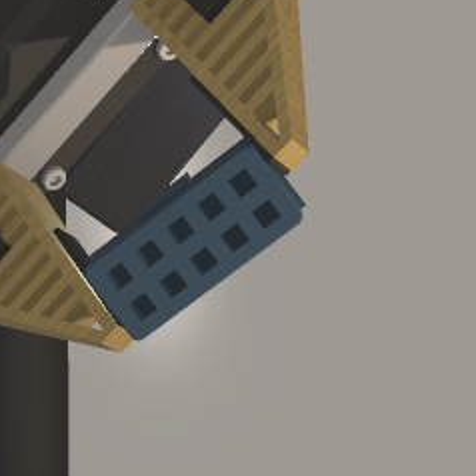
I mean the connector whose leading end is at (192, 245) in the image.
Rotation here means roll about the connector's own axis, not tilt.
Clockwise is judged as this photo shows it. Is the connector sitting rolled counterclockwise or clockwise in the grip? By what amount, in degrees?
10 degrees clockwise
